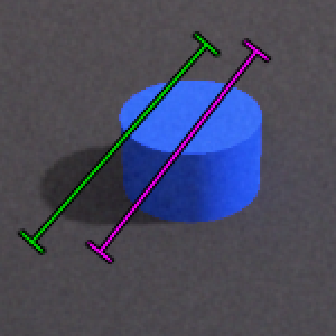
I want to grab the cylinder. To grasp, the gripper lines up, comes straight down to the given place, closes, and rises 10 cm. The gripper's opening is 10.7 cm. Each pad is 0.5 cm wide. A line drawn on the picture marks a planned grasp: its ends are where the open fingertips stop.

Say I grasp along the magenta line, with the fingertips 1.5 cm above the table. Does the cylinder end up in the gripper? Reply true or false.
true
